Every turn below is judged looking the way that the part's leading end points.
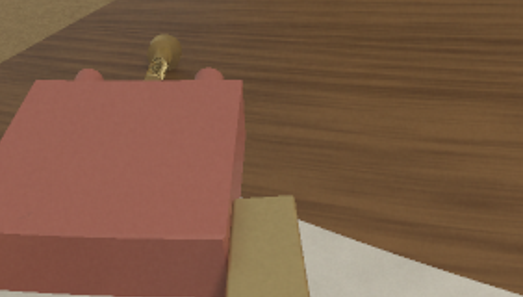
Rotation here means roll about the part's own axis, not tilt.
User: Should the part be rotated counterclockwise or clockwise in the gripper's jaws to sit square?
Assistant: Counterclockwise
